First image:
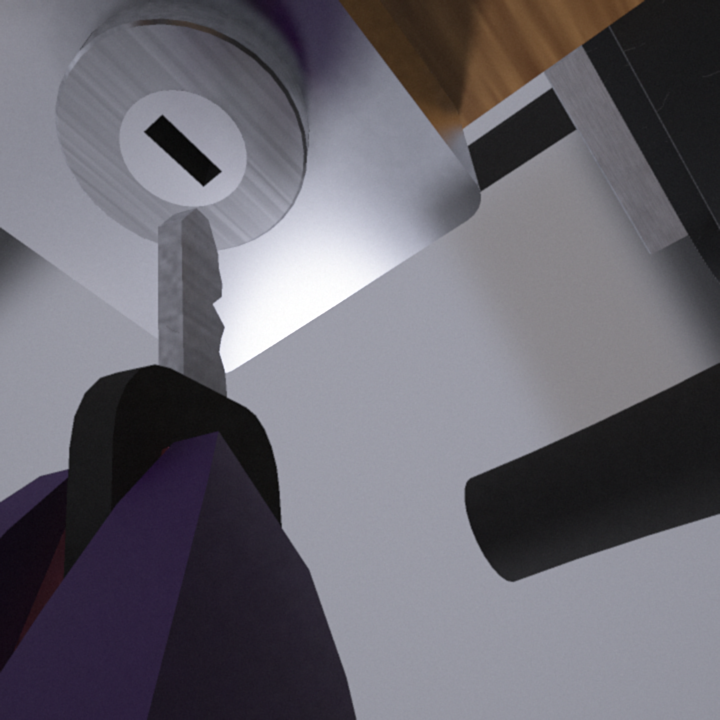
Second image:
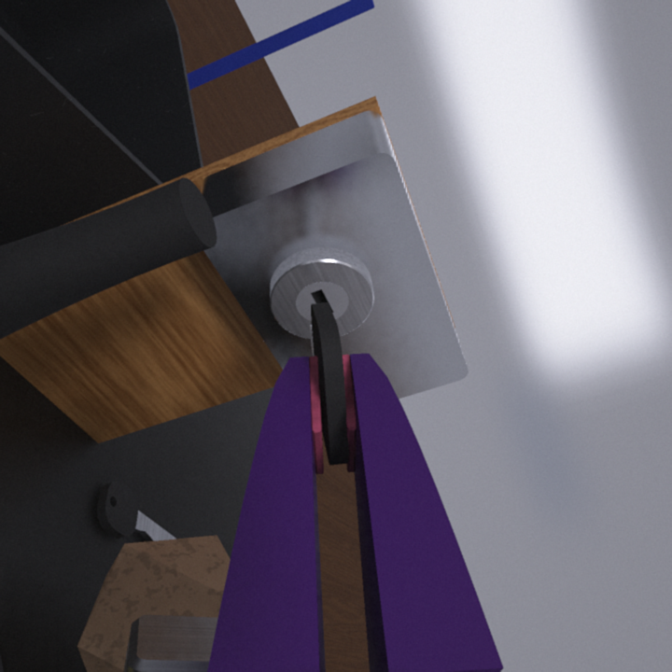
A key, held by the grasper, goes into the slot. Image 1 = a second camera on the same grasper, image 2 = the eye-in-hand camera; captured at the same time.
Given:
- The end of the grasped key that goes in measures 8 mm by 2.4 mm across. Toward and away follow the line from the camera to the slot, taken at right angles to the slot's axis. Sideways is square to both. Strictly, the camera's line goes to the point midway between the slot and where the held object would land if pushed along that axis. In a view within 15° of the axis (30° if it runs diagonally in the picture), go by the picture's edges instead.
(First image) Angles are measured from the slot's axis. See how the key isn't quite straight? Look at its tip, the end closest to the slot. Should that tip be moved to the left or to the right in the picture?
Right

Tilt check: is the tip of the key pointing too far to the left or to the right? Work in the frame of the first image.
left

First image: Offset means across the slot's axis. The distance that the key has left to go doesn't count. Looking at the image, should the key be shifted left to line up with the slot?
Yes

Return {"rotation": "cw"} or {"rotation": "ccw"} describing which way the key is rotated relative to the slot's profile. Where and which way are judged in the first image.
{"rotation": "cw"}

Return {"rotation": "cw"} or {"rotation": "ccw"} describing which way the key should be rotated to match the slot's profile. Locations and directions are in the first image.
{"rotation": "ccw"}

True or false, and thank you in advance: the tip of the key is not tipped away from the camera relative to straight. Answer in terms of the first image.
True
